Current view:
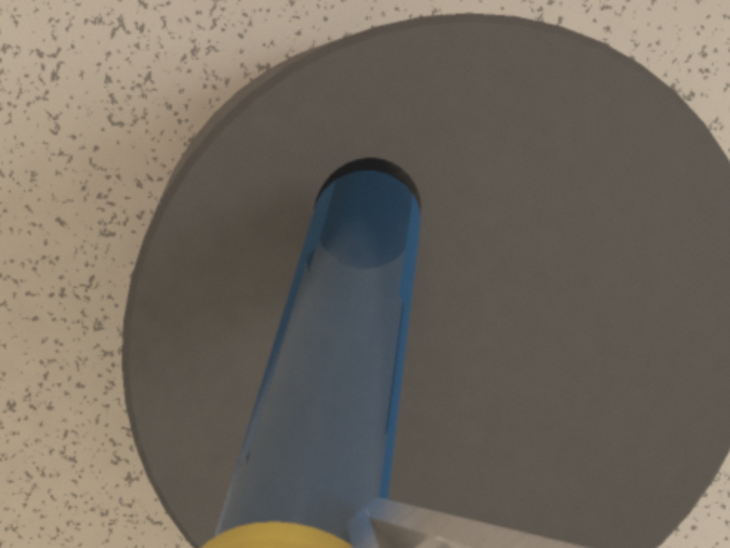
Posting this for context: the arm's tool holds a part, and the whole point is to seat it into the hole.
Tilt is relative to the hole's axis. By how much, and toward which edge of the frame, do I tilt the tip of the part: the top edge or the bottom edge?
17° toward the bottom edge
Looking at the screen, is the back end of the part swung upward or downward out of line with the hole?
downward
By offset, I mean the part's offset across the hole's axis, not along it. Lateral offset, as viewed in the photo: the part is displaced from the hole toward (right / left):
Left
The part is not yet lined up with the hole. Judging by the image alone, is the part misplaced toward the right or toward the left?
Toward the left
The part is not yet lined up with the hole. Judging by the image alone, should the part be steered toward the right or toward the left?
Toward the right
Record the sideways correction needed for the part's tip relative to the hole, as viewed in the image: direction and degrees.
Left, 11°
